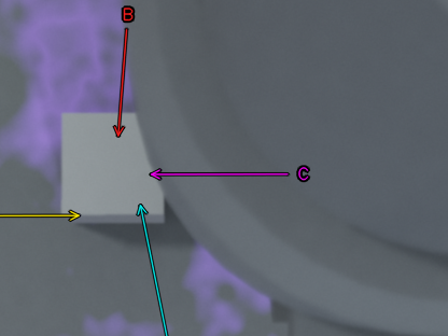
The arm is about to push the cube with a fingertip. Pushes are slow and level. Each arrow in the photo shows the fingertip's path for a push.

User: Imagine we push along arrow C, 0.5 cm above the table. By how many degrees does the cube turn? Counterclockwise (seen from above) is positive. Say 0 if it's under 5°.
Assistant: 0
